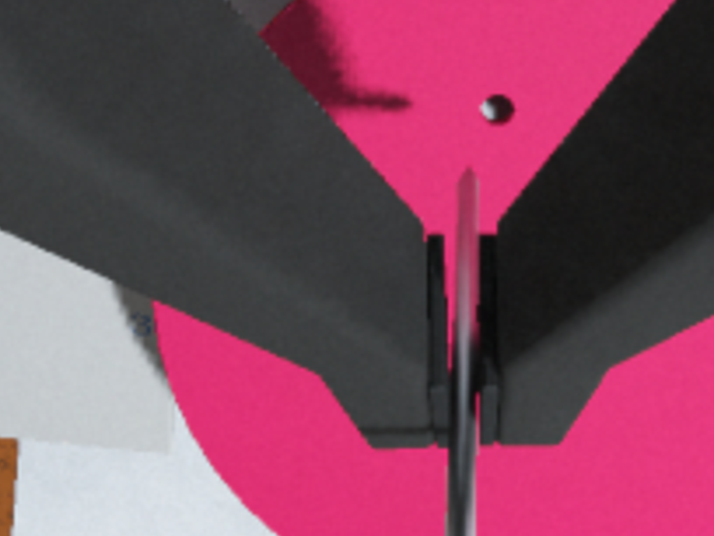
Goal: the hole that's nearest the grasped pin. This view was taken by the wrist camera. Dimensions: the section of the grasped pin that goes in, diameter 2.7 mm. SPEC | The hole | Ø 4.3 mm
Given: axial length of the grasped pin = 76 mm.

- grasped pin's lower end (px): [469, 166]
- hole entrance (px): [497, 110]
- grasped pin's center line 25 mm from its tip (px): [466, 289]
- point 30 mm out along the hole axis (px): [505, 225]
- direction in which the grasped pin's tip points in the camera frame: [0.04, -0.64, 0.77]
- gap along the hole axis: 14.5 mm
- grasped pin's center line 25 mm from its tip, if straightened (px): [471, 275]
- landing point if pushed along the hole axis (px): [467, 115]

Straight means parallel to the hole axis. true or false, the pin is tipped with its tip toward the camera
true

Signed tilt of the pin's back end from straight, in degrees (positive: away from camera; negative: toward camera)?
+4°

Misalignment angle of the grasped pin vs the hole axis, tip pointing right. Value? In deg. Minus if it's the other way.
1
